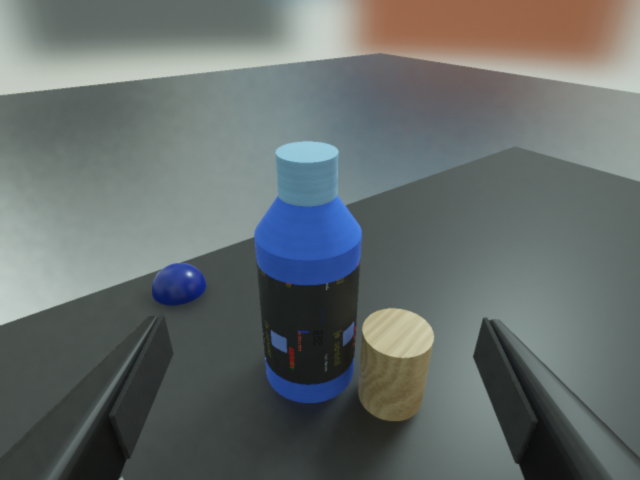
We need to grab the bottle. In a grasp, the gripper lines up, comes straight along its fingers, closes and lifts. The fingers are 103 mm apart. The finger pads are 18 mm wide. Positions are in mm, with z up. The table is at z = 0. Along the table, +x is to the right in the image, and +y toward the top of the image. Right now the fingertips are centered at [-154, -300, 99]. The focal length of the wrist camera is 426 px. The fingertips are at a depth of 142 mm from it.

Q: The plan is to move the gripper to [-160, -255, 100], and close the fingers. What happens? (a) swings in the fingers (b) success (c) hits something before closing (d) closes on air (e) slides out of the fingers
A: d
